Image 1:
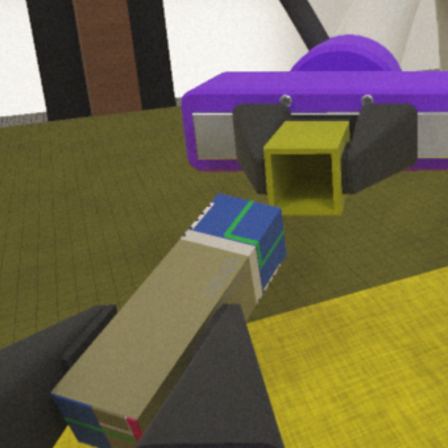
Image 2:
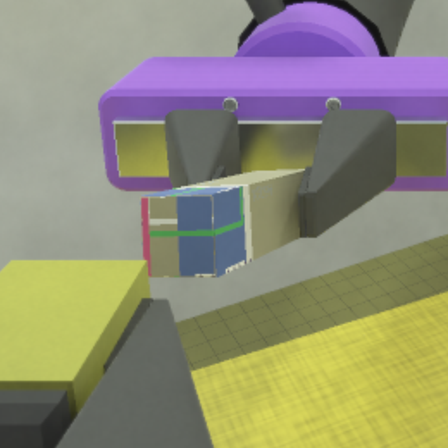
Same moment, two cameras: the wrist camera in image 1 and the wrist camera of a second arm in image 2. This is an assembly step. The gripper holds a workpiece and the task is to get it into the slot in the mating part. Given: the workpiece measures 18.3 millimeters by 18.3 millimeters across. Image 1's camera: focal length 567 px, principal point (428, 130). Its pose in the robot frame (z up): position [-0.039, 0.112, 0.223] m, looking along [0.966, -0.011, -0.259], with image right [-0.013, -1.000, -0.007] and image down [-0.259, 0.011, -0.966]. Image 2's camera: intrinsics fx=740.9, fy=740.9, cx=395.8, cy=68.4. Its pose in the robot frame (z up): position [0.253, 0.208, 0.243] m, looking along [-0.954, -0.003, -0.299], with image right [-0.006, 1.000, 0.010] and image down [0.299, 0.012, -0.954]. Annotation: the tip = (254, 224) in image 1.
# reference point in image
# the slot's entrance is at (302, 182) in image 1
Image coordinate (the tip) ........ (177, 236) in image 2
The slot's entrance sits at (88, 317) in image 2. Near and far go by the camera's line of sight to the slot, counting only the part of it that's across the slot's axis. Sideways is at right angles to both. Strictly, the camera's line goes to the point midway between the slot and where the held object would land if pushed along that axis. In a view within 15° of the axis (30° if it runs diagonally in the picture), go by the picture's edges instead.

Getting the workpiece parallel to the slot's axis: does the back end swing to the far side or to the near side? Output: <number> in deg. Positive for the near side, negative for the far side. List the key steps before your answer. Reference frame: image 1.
If it were straight, the workpiece would be seen about 30° from end-on
It's seen about 53° from end-on
Its back end leans 53 - 30 = 23° to the far side, so its tip points to the near side
Answer: 23
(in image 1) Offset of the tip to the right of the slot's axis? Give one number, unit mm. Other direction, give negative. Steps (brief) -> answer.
Tip at (254, 224), slot at (302, 182)
Gap along the axis ≈ 30.6 mm
Pushed straight in, it lands at (279, 183)
Its miss has a component of 19.5 px left
Scale that way ≈ 3.07 px/mm
Offset = 19.5 / 3.07 = 6.4 mm
Answer: -6.4
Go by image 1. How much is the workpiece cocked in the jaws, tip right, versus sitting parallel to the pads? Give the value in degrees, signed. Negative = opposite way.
15
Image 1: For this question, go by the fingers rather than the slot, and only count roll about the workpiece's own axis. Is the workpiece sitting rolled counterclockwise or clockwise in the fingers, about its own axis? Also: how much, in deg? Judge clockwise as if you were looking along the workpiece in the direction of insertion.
clockwise, 4 degrees
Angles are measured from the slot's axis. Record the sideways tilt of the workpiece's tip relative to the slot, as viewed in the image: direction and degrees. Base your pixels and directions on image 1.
Right, 4°
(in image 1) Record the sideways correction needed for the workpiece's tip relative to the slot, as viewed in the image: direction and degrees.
Left, 4°
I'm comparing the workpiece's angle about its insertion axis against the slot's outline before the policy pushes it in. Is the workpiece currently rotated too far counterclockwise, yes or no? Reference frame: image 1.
No.
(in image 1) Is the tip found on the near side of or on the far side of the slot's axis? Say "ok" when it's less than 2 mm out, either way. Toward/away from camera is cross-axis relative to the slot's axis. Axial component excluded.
far side
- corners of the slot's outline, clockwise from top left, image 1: (270, 153), (331, 153), (334, 209), (274, 210)
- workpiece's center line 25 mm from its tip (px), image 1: (203, 294)
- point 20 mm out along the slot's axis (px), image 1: (289, 207)
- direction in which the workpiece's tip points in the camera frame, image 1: [0.24, -0.55, 0.80]
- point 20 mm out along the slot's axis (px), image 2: (126, 259)
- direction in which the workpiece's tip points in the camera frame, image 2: [-0.26, -0.04, -0.97]
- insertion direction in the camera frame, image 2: [0.00, 0.28, -0.96]
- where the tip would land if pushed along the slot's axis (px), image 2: (129, 319)
